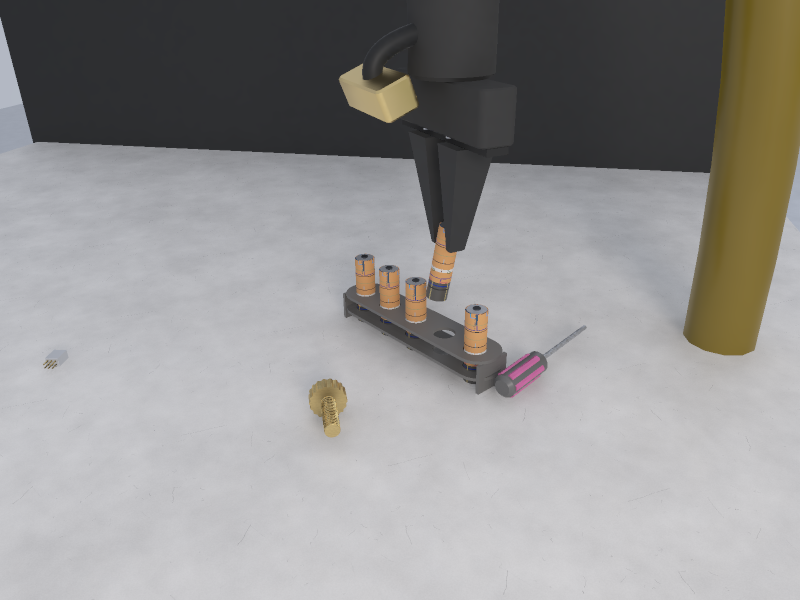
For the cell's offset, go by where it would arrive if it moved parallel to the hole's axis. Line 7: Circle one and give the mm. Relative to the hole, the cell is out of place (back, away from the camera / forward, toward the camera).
Back, away from the camera, 9 mm

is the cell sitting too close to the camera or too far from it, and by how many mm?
too far from the camera, 9 mm

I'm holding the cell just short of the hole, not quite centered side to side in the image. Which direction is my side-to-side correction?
Rightward.

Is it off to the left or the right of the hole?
left

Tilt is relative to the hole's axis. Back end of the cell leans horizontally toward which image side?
Right

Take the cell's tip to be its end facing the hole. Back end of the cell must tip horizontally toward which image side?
Left

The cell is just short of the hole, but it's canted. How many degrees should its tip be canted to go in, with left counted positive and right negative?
-9°
